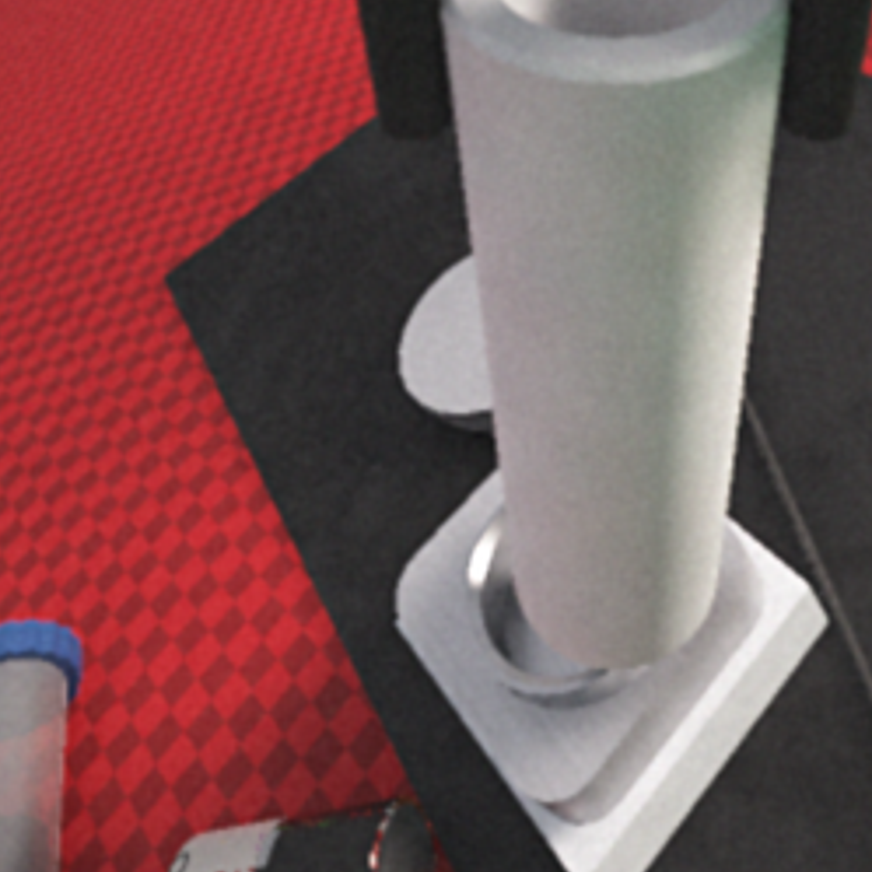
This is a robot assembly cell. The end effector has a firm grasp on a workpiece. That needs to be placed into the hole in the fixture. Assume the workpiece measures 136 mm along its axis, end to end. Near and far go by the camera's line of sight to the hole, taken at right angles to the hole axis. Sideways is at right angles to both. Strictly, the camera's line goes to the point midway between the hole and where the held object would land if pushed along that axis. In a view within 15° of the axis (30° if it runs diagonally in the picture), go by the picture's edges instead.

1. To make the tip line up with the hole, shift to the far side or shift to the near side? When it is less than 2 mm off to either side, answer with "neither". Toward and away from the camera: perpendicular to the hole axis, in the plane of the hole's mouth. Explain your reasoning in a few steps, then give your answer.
Tip at (615, 560), hole at (564, 567)
Gap along the axis ≈ 9.3 mm
Pushed straight in, it lands at (632, 581)
Its miss has a component of 59.1 px to the near side
Scale that way ≈ 4.33 px/mm
Offset = 59.1 / 4.33 = 13.6 mm
=> Far side

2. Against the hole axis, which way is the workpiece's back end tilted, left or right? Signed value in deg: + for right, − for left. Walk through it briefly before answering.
Tip at (615, 560)
50 mm back along its center line: (615, 410)
If it were straight, that would be at (508, 427)
The difference has a component of 90.5 px right
At about 6.2 px/mm, that's 90.5 / 6.2 = 14.6 mm
Its back end leans asin(14.6 / 50) = 17° that way, so its tip points left
=> 17

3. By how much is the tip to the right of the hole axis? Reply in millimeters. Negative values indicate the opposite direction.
8.5
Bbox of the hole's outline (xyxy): [476, 475, 654, 674]
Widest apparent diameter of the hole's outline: 209 px
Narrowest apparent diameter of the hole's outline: 165 px
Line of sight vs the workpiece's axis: 27 degrees
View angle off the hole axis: 34 degrees
